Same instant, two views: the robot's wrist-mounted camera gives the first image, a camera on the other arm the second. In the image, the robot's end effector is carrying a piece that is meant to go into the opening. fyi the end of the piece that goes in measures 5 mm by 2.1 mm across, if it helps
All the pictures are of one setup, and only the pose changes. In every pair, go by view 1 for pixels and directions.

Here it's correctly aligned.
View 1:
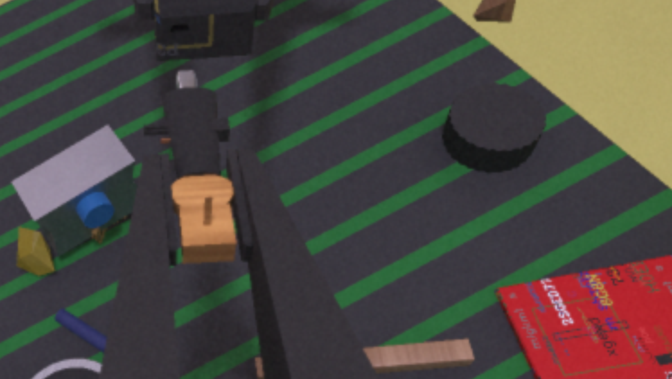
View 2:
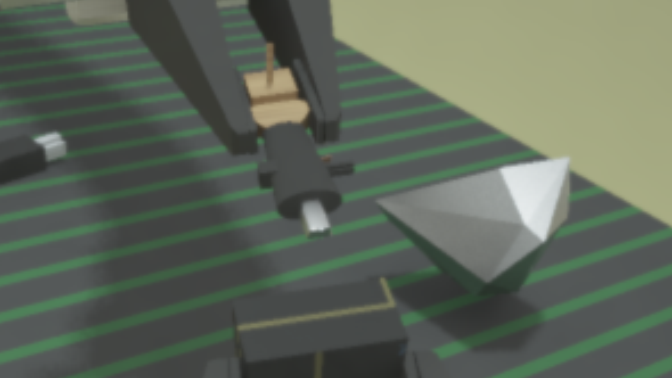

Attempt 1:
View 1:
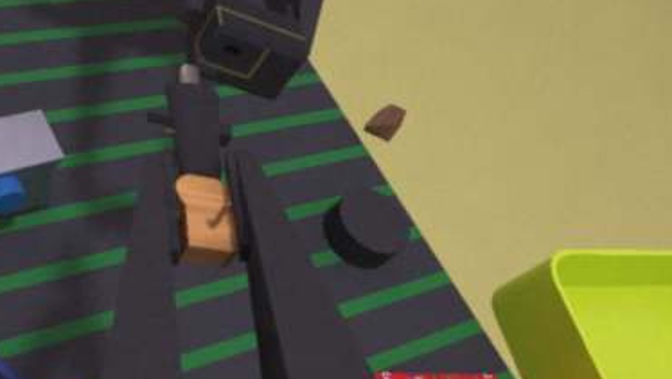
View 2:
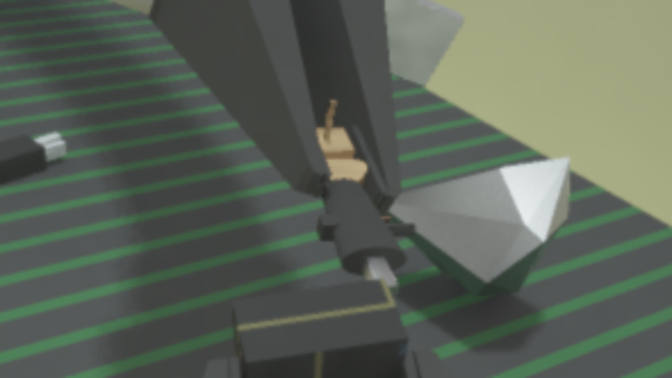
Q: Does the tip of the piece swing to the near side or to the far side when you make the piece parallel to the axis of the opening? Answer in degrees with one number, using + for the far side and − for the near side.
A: 3
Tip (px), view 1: [190, 68]

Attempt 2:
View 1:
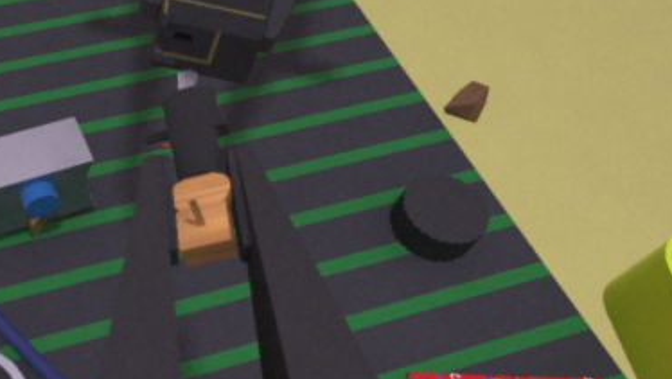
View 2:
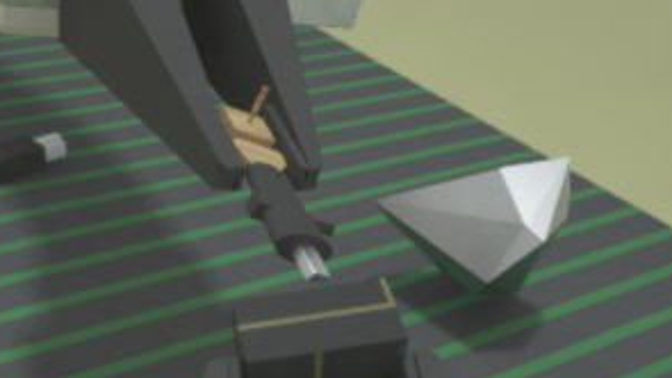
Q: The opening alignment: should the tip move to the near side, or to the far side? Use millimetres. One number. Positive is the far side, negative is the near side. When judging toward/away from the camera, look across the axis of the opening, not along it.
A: -3.6
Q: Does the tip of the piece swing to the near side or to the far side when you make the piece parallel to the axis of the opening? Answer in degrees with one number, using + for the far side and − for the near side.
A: 1
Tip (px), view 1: [185, 74]

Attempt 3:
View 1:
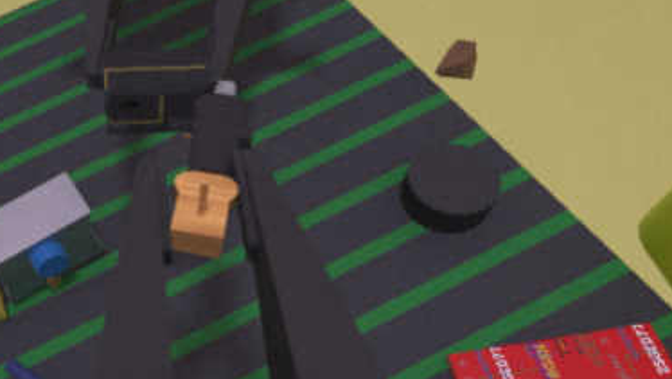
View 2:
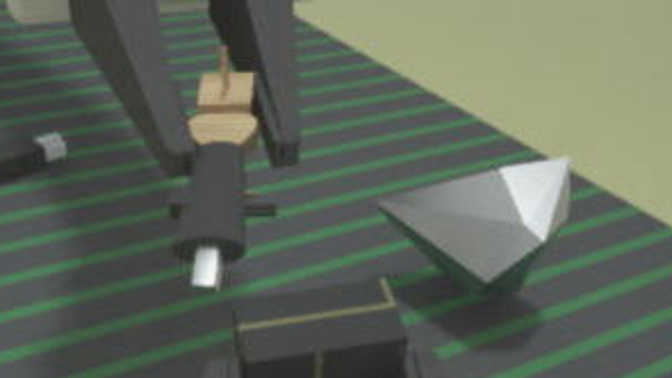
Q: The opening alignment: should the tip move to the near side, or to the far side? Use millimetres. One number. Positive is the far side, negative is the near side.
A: 3.2
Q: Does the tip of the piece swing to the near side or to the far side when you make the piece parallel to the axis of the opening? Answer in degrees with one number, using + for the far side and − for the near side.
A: -7
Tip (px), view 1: [226, 84]

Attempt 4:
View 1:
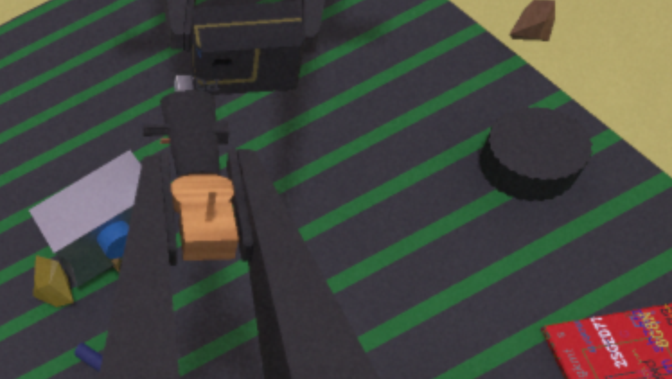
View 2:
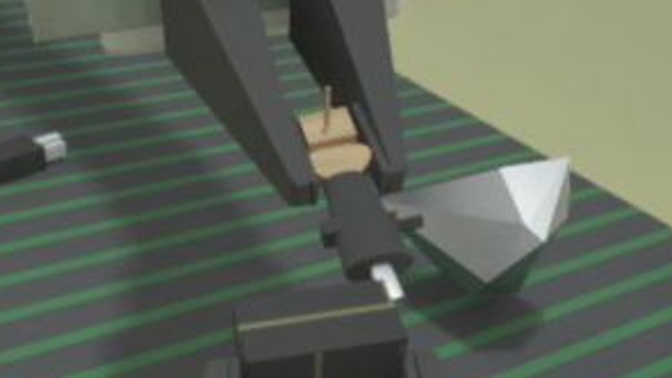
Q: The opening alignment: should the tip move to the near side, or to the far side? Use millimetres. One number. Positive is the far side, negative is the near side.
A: -1.7
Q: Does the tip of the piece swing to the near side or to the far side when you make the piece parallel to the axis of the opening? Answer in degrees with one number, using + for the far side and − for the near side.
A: -2
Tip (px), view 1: [184, 78]
